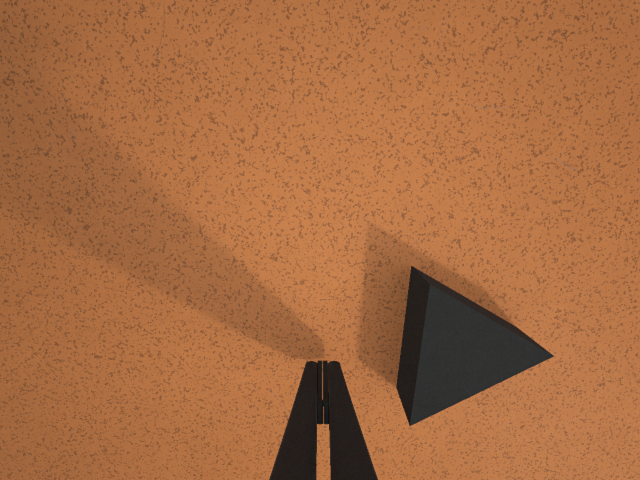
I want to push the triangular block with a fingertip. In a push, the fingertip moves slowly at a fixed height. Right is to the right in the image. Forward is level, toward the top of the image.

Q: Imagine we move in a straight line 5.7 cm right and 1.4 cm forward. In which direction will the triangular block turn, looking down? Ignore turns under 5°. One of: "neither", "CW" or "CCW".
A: CCW
